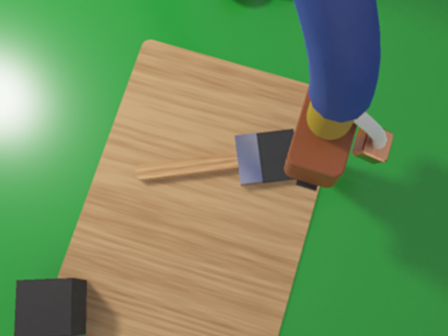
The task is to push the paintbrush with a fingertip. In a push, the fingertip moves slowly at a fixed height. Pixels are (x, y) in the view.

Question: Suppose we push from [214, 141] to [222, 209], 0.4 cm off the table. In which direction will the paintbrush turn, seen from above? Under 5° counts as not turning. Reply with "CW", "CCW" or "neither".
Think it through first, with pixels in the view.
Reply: In the view, it goes mostly down.
The center of mass is at [237, 160].
The push's line passes left of the center of mass.
Pushing down, left of the center of mass, turns it counterclockwise.
Answer: CCW
